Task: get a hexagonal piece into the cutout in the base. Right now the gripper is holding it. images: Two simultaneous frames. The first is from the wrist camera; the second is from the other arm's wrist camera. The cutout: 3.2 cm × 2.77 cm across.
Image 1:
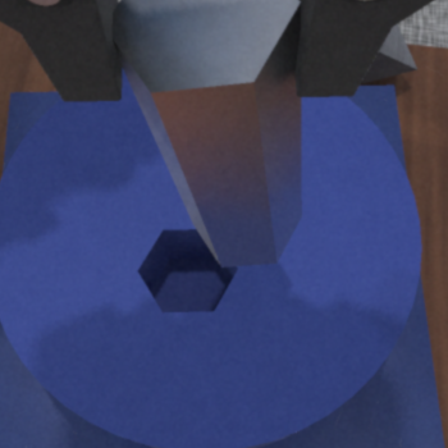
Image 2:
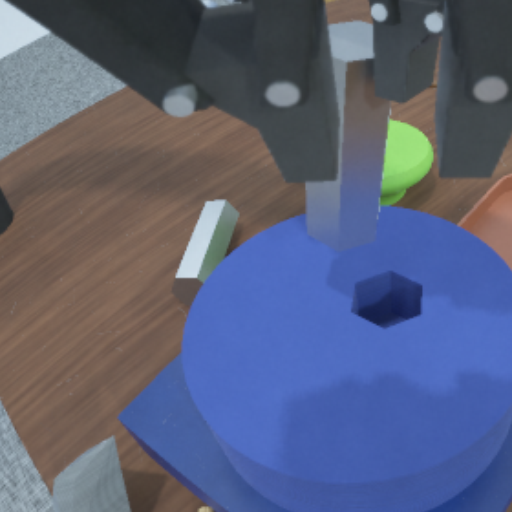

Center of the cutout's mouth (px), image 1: (188,269)
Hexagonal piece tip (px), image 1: (247,221)
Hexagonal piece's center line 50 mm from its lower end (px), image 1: (222,112)
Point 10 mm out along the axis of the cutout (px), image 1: (186,258)
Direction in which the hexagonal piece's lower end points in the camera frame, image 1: [0.13, 0.30, 0.95]
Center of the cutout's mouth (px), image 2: (387,298)
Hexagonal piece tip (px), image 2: (343,223)
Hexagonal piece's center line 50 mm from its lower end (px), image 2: (349,110)
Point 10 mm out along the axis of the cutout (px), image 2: (386,280)
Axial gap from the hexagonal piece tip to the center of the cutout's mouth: 32.6 mm
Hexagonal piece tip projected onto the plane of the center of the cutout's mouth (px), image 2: (350,284)
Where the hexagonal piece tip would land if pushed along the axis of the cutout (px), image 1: (242,262)
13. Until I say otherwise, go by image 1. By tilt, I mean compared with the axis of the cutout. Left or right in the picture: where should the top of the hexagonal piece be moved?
Right
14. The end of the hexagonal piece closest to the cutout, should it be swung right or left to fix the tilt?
It should be swung left.
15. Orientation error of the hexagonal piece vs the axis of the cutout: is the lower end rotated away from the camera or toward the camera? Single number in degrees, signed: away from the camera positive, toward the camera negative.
0
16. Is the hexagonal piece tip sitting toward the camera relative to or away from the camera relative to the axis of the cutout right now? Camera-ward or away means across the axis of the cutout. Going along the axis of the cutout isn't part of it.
Away
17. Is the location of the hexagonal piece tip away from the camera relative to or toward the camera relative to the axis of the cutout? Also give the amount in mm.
Away, 2.1 mm
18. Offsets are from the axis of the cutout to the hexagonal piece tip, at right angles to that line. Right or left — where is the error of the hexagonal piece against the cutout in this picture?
Right
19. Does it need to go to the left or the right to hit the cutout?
left
